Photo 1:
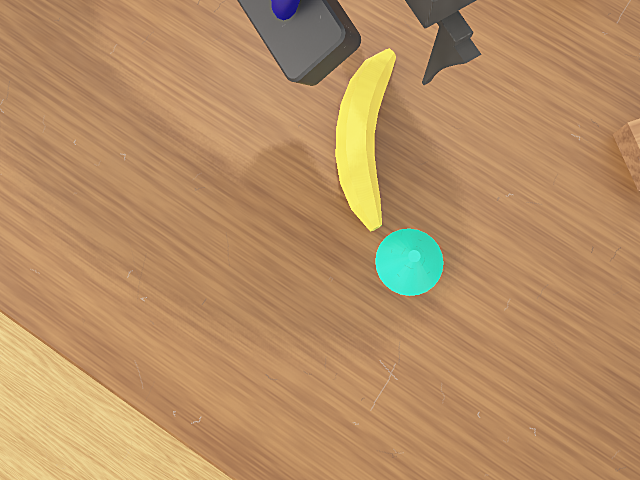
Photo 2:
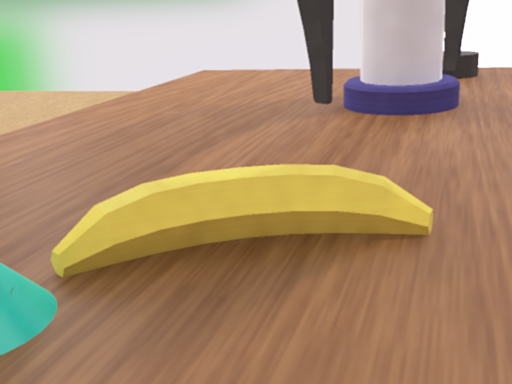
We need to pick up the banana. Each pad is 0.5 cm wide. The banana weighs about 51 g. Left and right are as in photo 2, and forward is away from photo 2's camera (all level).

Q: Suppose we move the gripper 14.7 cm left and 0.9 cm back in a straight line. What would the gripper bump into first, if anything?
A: Nothing
